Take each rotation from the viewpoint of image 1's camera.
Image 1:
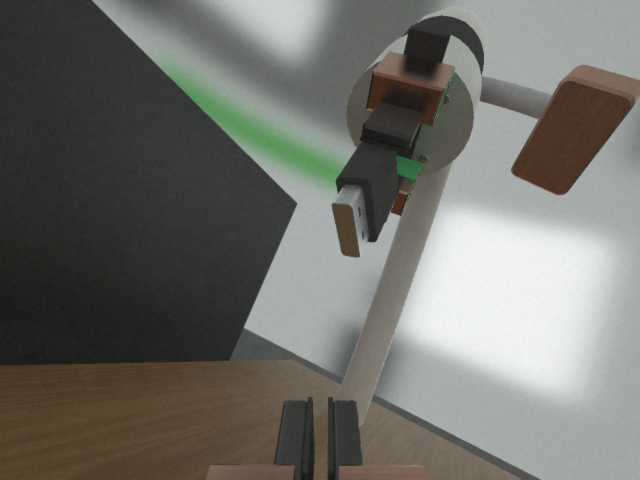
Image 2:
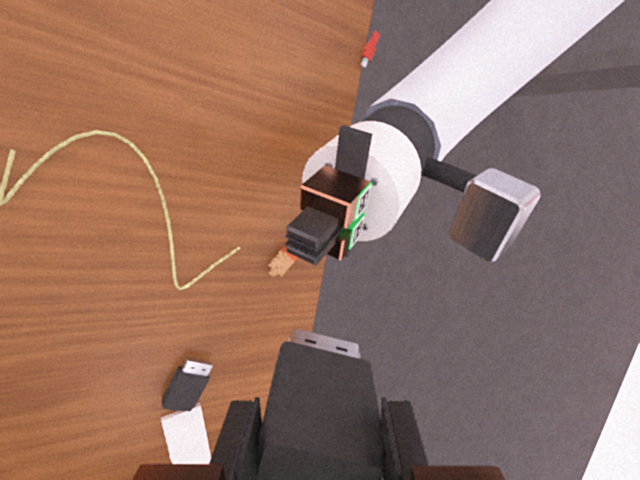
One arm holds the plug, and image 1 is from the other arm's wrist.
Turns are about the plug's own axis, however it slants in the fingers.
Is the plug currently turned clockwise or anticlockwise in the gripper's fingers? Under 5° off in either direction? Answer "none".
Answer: Anticlockwise

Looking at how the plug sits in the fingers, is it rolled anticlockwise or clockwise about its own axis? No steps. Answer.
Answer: Anticlockwise
